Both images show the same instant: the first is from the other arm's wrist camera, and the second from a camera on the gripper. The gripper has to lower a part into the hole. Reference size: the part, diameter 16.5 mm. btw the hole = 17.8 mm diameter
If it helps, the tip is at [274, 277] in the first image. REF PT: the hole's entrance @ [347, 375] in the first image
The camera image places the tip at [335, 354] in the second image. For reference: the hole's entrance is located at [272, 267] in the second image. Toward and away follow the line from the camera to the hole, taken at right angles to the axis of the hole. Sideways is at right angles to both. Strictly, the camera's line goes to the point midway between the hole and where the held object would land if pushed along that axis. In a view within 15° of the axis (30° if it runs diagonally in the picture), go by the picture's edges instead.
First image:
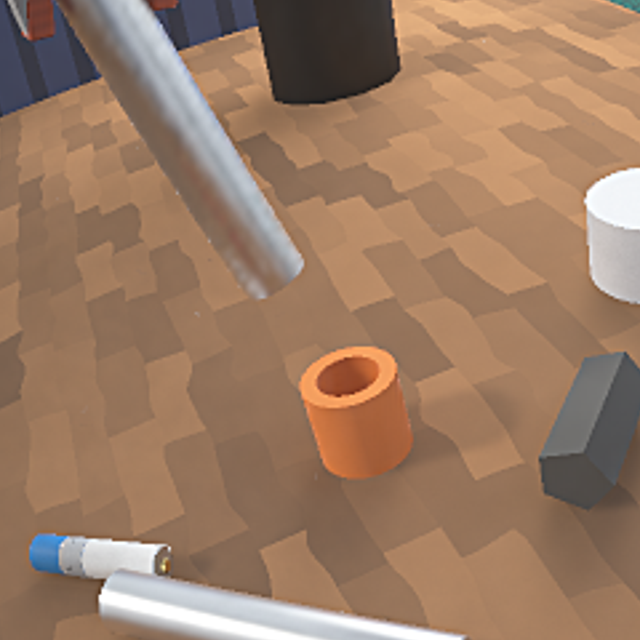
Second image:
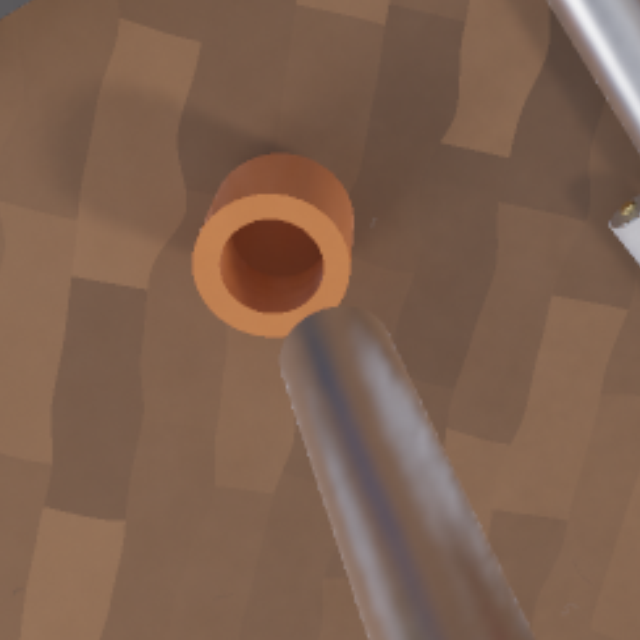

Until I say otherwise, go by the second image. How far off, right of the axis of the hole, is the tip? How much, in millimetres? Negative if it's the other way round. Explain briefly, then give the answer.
Tip at [335, 354], hole at [272, 267]
Gap along the axis ≈ 37.8 mm
Pushed straight in, it lands at [344, 262]
Its miss has a component of 70.6 px right
Scale that way ≈ 5.82 px/mm
Offset = 70.6 / 5.82 = 12.1 mm
=> 12.1
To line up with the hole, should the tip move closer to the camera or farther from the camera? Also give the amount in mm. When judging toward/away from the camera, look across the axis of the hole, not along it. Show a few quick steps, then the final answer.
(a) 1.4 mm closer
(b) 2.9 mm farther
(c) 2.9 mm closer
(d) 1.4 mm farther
The second image: tip at [335, 354], hole at [272, 267]
The first image: tip at [274, 277], hole at [347, 375]
Let g be the gap along the axis, d the offset away from the second image's camera, and s the offset to the right in the second image
s ≈ 12.1 mm
In the second image it looks 10.5 mm out along the axis: 0.37 g + 0.93 d - 0.07 s = 10.5
In the first image it looks 28.1 mm out along the axis: 0.82 g + 0.55 d - 0.12 s = 28.1
Solving: g = 38.0 mm, d = -2.9 mm
=> b
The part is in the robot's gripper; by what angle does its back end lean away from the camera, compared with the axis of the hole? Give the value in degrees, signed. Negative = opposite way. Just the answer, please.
5
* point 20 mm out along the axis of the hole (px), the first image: [331, 314]
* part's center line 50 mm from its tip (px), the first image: [167, 109]
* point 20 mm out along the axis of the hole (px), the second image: [261, 312]
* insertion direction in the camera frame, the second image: [-0.15, -0.35, 0.93]
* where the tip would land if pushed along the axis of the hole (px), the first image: [310, 398]
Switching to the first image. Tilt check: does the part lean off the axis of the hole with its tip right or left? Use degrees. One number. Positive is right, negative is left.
16
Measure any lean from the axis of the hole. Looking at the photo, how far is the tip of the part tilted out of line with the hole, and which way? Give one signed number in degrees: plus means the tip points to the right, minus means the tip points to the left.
16°
